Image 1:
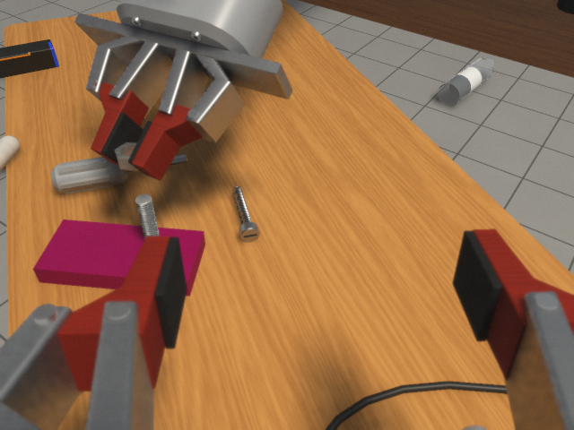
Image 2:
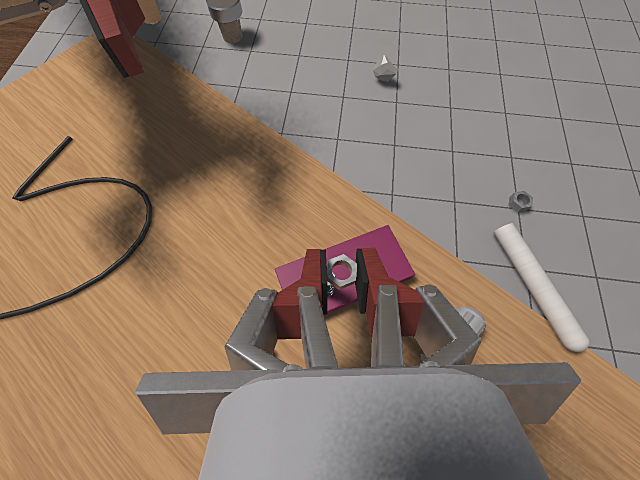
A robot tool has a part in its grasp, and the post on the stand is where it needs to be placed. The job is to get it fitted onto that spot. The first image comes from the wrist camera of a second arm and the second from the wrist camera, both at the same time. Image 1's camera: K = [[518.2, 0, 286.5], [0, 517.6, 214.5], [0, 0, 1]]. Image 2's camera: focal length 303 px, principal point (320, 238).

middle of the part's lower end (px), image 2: (340, 274)
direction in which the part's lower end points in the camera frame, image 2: [-0.02, 0.38, 0.93]
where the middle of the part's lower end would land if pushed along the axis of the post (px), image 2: (338, 284)
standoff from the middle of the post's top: 19 mm
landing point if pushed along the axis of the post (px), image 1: (139, 191)
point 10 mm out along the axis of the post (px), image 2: (328, 272)
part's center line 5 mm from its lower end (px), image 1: (130, 153)
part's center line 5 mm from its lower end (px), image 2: (341, 271)
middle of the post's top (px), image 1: (143, 198)
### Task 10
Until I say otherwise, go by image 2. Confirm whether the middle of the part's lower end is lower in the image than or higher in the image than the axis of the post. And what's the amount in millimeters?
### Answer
3 mm lower
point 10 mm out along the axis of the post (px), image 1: (139, 183)
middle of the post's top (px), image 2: (328, 278)
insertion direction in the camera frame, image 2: [0.00, 0.38, 0.93]
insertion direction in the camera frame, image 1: [-0.01, 0.73, 0.68]
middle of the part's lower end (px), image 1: (132, 162)
